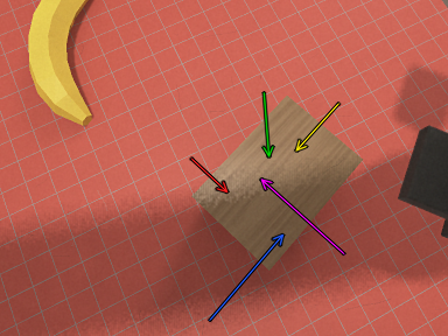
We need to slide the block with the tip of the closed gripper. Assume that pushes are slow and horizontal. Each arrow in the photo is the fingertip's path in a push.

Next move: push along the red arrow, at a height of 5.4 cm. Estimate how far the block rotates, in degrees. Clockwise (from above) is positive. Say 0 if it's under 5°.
-19
